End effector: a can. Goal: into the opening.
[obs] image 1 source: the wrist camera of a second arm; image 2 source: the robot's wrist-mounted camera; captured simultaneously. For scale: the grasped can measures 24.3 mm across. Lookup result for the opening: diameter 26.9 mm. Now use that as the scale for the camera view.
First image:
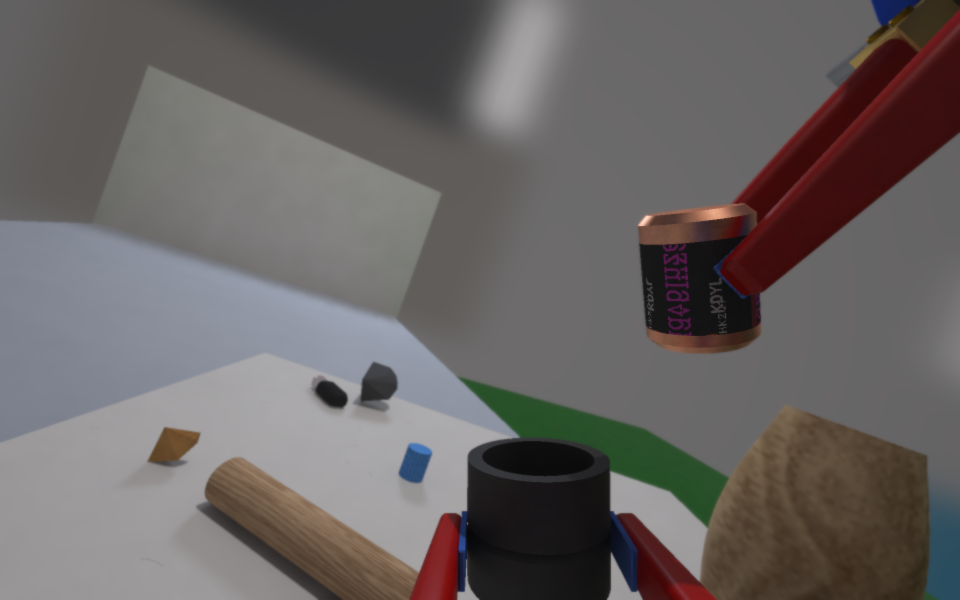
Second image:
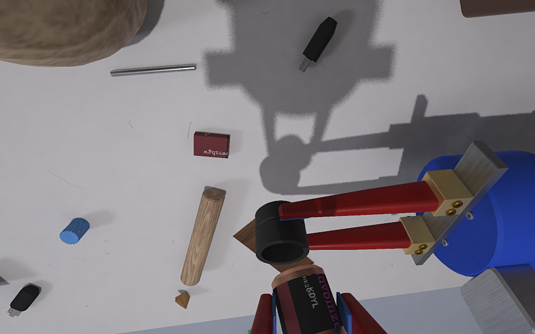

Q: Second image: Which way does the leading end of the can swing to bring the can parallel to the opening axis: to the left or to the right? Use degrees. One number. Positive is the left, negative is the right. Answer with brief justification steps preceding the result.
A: Leading end at (296, 273)
20 mm back along its center line: (310, 322)
If it were straight, that would be at (302, 322)
The difference has a component of 8.7 px to the right
At about 2.47 px/mm, that's 8.7 / 2.47 = 3.5 mm
Its tail end leans asin(3.5 / 20) = 10° that way, so its leading end points to the left
So: -10

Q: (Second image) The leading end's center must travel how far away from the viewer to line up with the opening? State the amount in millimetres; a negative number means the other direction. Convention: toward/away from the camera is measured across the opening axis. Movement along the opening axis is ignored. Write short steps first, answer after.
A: The second image: leading end at (296, 273), opening at (282, 253)
The first image: leading end at (701, 340), opening at (537, 456)
Let g be the gap along the axis, d the offset away from the second image's camera, and s the offset to the right in the second image
s ≈ 6.0 mm
In the second image it looks 9.0 mm out along the axis: 0.9 g + 0.43 d - 0.01 s = 9.0
In the first image it looks 38.6 mm across the axis (right is positive): -0.98 d + 0.18 s = 38.6
Solving: g = 28.4 mm, d = -38.3 mm
So: 38.3

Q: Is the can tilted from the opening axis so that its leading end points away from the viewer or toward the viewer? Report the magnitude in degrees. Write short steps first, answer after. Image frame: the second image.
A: If it were straight, the can would be seen about 68° from end-on
It's seen about 77° from end-on
Its tail end leans 77 - 68 = 9° away from the viewer, so its leading end points toward the viewer
So: Toward, 9 deg

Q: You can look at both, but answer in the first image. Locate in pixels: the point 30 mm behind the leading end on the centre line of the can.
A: (693, 212)

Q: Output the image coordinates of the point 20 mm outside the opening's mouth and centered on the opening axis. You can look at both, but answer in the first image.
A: (537, 373)

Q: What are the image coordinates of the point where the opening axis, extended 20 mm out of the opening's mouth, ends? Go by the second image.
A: (285, 285)

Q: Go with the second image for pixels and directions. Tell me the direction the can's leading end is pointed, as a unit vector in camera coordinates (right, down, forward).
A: [-0.24, -0.78, 0.58]

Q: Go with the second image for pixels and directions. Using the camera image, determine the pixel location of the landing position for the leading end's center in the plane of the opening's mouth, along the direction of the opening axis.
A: (289, 219)

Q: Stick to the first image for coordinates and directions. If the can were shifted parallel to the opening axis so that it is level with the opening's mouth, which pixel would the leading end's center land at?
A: (703, 461)
